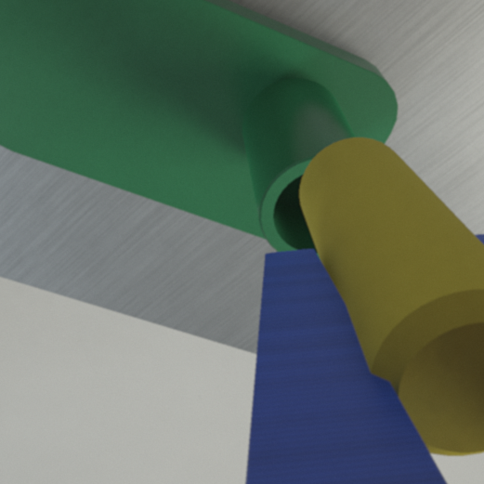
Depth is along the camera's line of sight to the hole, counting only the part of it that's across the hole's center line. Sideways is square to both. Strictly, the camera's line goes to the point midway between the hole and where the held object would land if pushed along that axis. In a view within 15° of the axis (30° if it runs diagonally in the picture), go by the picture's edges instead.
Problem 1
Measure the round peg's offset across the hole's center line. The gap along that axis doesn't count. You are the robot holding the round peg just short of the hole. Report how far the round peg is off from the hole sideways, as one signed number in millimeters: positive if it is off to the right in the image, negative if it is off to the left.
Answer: +6.3 mm
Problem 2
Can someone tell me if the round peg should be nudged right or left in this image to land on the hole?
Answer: It should be nudged left.
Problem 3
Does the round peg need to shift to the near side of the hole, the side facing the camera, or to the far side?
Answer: far
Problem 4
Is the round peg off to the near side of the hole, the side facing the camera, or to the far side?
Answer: near
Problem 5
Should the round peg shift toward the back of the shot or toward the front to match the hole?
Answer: Toward the back
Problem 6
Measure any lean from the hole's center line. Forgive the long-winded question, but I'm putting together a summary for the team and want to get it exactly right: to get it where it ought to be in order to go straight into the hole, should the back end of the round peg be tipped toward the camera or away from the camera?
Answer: Away
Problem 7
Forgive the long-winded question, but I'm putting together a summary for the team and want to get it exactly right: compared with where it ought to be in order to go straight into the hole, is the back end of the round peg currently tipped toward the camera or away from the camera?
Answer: Toward
